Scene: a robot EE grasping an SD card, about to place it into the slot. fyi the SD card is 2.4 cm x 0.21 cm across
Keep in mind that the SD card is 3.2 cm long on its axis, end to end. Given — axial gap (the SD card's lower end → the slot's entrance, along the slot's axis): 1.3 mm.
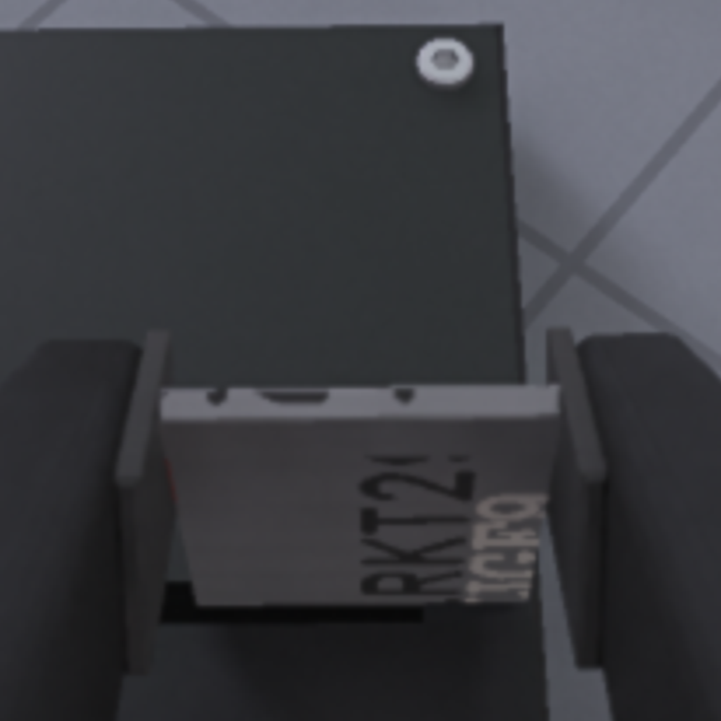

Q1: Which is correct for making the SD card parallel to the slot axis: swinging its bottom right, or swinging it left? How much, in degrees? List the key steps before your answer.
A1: Bottom at [362, 590]
30 mm back along its center line: [360, 416]
If it were straight, that would be at [359, 416]
The difference has a component of 0.6 px right
At about 16.56 px/mm, that's 0.6 / 16.56 = 0.0 mm
Its rear end leans asin(0.0 / 30) = 0° that way
Final answer: 0°
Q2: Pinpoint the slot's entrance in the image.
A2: [251, 602]
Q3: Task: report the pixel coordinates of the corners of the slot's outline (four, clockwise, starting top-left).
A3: [81, 581], [422, 577], [423, 622], [78, 626]
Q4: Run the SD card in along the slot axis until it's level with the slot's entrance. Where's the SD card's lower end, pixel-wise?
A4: [362, 596]
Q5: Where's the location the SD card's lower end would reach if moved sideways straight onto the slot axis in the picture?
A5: [250, 596]
